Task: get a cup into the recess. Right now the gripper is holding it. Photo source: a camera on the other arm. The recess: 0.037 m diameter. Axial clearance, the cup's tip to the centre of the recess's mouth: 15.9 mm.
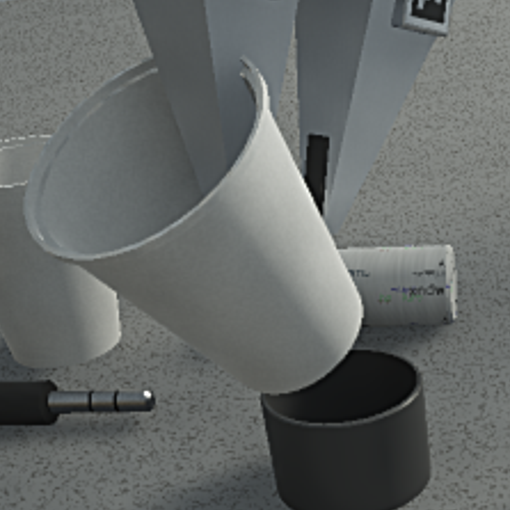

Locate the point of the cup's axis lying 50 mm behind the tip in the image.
[172, 185]

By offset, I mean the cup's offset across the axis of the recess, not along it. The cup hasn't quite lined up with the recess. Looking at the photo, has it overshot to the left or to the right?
It has overshot to the left.

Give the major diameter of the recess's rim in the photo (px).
153 px

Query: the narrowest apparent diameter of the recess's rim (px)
71 px

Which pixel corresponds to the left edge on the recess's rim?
[264, 395]

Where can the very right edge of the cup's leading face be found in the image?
[361, 302]

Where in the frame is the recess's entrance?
[341, 384]

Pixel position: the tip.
[295, 330]

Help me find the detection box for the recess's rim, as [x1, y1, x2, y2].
[265, 350, 417, 423]

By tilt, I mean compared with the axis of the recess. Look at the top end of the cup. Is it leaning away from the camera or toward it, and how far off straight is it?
Toward the camera, 23.2 degrees

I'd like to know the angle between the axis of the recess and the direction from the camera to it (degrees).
62.2°

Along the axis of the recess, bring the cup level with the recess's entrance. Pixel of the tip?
[304, 390]

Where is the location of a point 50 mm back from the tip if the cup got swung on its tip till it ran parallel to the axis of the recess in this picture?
[260, 112]
